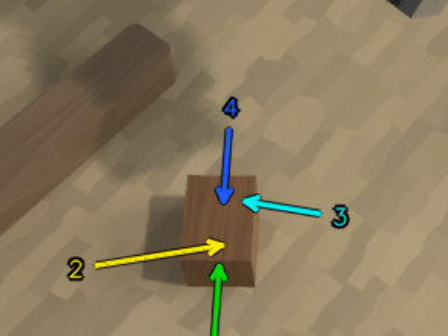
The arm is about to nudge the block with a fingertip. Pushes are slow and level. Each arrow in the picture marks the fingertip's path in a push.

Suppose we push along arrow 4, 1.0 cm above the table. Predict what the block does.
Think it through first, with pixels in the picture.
The push goes from (228, 129) to (223, 201).
In the picture, it goes mostly down.
The center of mass is at (221, 231).
The push's line passes through the center of mass.
Pushing down, through the center of mass, slides it with almost no turn.
Answer: It slides along with almost no turn.
